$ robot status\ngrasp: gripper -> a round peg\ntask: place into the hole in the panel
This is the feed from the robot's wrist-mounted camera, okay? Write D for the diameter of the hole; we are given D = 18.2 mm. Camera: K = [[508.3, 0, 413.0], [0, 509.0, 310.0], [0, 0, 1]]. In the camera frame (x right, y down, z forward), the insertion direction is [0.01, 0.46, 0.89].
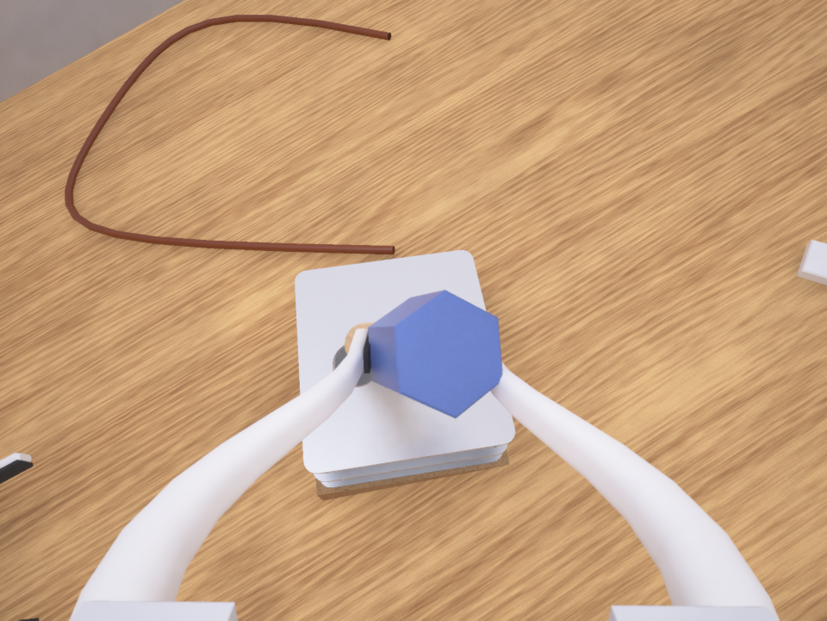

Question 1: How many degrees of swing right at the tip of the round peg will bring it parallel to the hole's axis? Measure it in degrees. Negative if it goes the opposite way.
10
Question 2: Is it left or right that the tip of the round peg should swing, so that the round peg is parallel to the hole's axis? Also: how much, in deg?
10° right
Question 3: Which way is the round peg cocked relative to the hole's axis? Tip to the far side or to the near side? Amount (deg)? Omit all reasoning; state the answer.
29° to the far side
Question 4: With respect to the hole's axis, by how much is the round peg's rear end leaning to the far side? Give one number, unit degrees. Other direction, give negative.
-29
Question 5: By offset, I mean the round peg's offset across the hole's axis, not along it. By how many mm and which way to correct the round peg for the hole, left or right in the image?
5.2 mm left
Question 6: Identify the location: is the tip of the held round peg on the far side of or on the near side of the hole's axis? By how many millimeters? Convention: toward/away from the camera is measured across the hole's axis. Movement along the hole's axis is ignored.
4.6 mm to the far side
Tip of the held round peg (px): (365, 344)
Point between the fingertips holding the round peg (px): (421, 337)
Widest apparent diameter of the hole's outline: 46 px
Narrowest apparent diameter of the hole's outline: 42 px
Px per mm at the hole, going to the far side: 2.3
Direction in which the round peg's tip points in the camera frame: [-0.29, 0.04, 0.95]
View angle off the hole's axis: 23°
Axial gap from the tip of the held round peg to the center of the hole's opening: 5.7 mm
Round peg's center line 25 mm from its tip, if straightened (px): (358, 315)
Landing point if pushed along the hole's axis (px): (367, 349)
